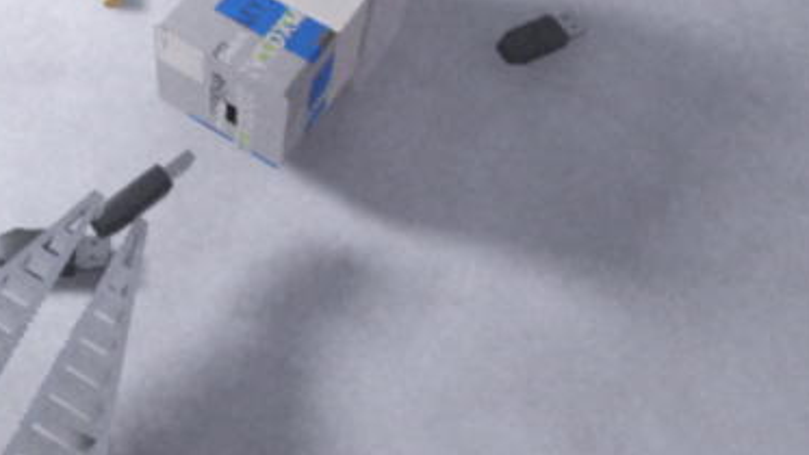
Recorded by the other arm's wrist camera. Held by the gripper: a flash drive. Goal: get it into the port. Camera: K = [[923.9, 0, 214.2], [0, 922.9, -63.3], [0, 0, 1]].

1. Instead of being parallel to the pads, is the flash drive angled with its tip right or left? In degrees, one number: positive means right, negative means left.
23

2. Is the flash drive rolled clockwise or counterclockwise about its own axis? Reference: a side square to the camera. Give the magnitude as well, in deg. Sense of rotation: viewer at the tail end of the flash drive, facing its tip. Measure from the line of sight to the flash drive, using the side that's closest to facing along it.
Can't tell exactly from this view: somewhere between 8° clockwise and 22° counterclockwise. I'd look again from closer, or from another side.

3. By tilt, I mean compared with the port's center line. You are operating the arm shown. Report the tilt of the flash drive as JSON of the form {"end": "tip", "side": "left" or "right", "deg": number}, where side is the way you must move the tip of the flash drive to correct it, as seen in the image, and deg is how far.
{"end": "tip", "side": "left", "deg": 13}

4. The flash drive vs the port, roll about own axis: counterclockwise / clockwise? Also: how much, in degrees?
Unclear from this view: somewhere between 36° clockwise and 6° clockwise. I'd look again from closer, or from another side.

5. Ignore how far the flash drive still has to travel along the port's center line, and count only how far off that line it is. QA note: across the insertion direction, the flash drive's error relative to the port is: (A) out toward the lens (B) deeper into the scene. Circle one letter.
B
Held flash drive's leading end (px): (189, 158)
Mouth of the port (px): (231, 114)
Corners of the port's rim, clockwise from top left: (225, 100), (237, 107), (236, 127), (224, 120)
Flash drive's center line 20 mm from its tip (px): (145, 192)
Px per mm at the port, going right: 2.8
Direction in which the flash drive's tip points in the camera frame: [0.75, -0.47, 0.46]
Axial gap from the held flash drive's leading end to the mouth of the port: 21 mm
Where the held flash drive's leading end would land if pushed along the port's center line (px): (222, 116)
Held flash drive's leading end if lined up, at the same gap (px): (197, 156)
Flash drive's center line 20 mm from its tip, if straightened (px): (155, 201)
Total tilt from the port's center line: 14°
